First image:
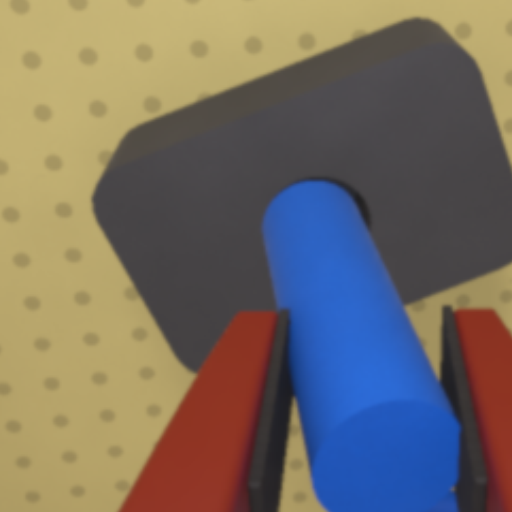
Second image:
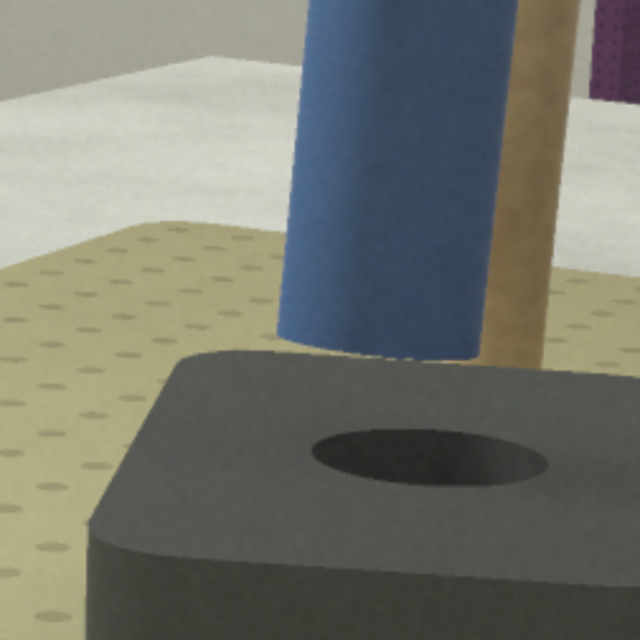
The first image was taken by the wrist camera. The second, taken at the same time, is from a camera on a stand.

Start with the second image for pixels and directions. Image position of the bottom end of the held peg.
(377, 344)

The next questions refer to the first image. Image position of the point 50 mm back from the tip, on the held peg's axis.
(364, 385)

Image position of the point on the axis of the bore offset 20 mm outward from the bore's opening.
(323, 272)

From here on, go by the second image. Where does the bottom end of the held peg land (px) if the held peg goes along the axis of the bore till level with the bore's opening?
(372, 452)

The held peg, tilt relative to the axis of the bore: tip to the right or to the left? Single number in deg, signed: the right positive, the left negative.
-3

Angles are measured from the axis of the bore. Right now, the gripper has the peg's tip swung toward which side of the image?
Left

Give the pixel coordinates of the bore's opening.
(429, 456)

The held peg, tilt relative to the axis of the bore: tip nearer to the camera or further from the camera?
nearer

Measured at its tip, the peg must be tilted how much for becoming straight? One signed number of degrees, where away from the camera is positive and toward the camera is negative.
+5°

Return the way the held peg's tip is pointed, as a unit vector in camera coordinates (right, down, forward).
[-0.11, 0.97, 0.21]

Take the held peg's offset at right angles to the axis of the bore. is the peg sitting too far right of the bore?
no

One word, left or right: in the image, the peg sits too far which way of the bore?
left

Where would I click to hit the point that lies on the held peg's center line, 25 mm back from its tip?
(405, 78)

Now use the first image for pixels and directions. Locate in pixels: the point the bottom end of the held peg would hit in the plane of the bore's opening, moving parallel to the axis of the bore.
(309, 203)

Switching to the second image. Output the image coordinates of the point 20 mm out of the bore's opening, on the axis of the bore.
(442, 249)

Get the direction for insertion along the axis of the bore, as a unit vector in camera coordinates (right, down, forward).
[-0.07, 0.95, 0.30]

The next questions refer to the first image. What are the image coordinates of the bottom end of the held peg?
(311, 225)

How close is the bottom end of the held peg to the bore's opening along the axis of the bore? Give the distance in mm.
10.5 mm

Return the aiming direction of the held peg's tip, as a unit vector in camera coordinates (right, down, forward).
[-0.22, -0.37, 0.90]

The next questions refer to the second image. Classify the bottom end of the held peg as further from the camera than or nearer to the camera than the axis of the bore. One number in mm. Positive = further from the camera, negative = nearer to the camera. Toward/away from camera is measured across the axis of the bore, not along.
0.4

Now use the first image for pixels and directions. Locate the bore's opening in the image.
(318, 226)

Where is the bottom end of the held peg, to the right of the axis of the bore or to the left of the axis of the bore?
left
